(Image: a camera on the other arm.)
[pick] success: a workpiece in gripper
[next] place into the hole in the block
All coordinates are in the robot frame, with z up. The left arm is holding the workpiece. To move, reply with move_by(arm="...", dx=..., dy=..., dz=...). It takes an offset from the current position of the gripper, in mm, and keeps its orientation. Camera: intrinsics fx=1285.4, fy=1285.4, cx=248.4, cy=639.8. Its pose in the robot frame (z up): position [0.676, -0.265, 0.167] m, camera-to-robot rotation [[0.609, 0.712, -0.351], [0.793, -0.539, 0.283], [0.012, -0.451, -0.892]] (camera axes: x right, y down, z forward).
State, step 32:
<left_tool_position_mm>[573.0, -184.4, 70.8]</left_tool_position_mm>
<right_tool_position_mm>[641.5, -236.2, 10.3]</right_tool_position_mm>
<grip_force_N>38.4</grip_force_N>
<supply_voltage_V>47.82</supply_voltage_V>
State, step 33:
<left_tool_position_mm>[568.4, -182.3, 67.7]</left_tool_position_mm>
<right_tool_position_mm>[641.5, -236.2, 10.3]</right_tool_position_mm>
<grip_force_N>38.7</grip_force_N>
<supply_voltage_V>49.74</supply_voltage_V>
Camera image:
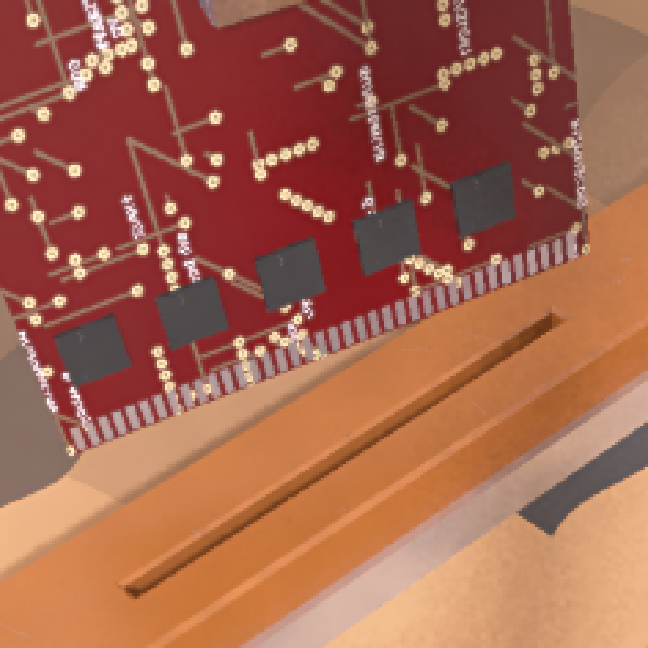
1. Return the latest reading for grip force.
38.7 N

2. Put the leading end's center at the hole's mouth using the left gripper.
move_by(arm="left", dx=9.1, dy=-1.8, dz=-9.9)

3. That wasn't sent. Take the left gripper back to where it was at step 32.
move_by(arm="left", dx=4.6, dy=-2.1, dz=3.1)
